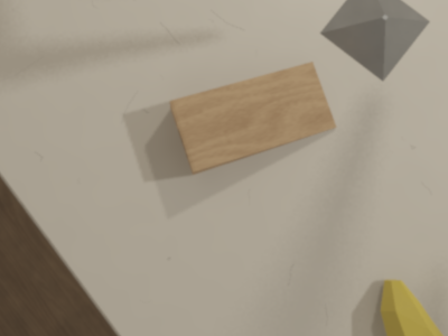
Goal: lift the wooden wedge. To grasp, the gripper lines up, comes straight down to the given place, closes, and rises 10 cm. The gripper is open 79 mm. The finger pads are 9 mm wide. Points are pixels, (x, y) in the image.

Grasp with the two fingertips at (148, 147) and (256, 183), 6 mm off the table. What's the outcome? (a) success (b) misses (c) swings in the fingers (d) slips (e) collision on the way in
d
